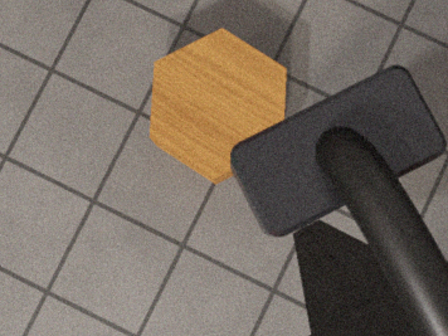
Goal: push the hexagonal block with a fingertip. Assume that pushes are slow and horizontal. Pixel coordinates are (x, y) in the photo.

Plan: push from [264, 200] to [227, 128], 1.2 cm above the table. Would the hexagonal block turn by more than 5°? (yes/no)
no
